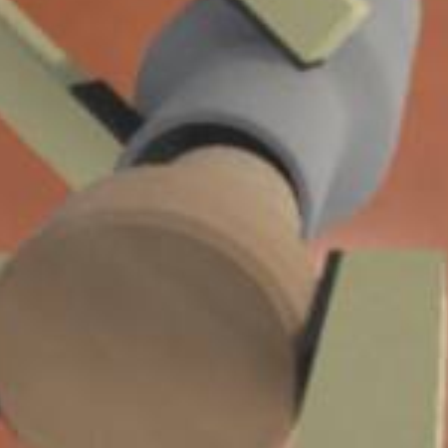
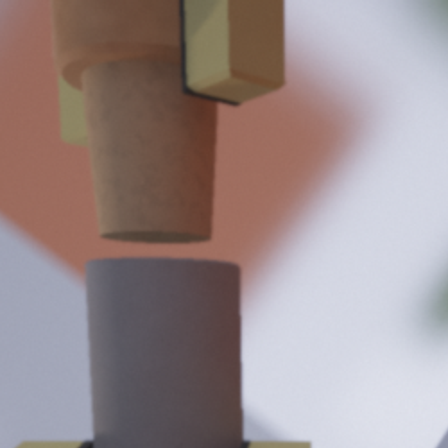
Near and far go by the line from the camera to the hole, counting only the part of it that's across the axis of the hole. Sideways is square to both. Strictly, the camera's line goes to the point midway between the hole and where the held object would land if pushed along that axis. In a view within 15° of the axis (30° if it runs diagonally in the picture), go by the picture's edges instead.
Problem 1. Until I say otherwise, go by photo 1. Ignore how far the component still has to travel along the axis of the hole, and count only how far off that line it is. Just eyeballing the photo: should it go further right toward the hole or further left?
It should go further left.

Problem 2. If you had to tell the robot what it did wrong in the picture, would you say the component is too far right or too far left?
I'd say it's too far right.

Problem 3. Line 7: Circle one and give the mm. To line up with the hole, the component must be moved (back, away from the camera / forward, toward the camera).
Back, away from the camera, 1.1 mm

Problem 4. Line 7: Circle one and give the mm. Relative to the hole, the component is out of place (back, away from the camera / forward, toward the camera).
Forward, toward the camera, 1.1 mm

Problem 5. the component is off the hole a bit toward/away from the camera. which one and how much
toward, 1.1 mm
